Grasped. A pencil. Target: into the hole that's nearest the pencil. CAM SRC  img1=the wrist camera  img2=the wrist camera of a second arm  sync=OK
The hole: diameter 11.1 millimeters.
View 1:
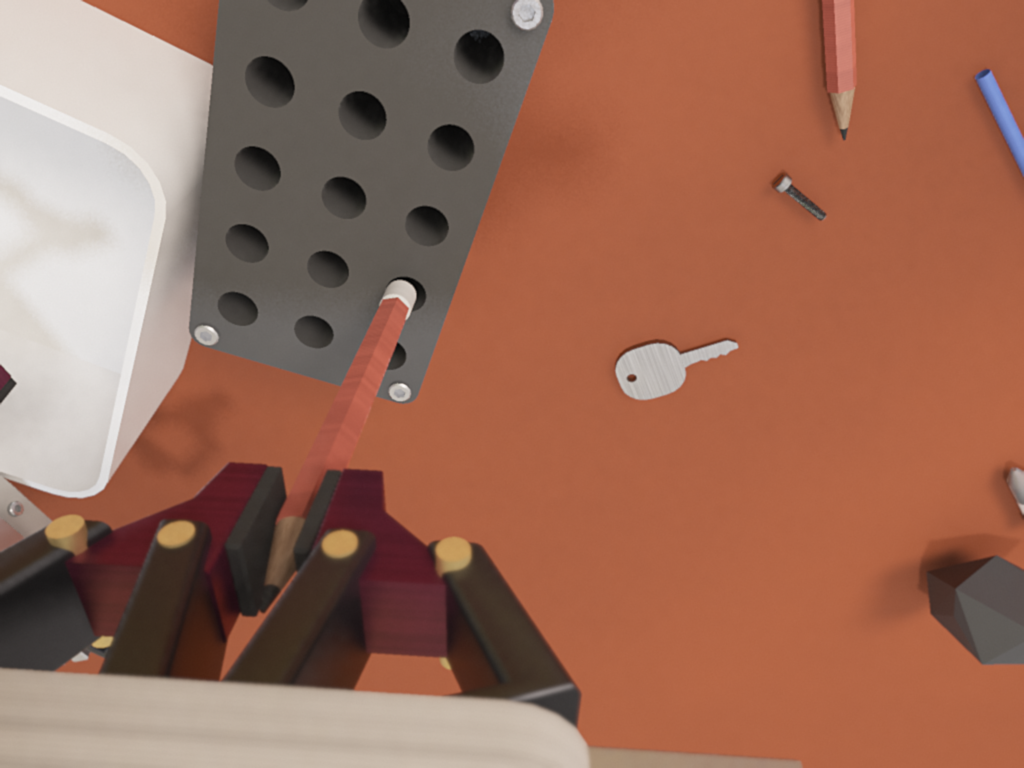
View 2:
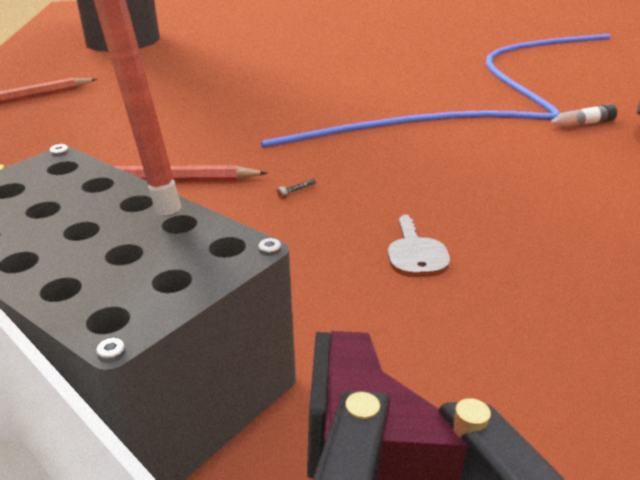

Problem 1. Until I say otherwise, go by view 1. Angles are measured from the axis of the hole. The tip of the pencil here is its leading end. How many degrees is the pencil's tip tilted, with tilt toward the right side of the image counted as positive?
3°

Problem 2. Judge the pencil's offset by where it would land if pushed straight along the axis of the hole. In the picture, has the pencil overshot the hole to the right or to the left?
It has overshot to the left.

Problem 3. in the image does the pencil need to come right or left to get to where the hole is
right

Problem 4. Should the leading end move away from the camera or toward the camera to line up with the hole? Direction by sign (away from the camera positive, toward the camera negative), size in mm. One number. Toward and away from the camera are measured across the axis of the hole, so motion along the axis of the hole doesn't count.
3

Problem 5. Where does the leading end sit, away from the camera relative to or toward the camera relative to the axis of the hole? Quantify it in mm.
3 mm toward

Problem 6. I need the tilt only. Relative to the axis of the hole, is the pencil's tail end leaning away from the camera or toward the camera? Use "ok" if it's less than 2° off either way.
Toward

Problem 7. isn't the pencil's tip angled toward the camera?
no
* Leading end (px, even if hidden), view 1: [401, 292]
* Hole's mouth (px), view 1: [405, 294]
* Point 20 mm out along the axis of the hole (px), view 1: [393, 336]
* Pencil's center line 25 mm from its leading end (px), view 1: [382, 337]
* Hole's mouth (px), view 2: [179, 224]
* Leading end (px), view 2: [169, 211]
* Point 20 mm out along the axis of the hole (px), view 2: [170, 166]
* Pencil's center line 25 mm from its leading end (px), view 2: [148, 137]
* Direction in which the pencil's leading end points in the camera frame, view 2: [0.13, 0.85, 0.52]
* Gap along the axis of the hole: 4 mm
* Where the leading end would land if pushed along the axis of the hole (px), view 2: [171, 223]
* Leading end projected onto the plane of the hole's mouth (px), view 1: [404, 285]

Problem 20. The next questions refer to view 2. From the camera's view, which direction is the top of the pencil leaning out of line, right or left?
Left
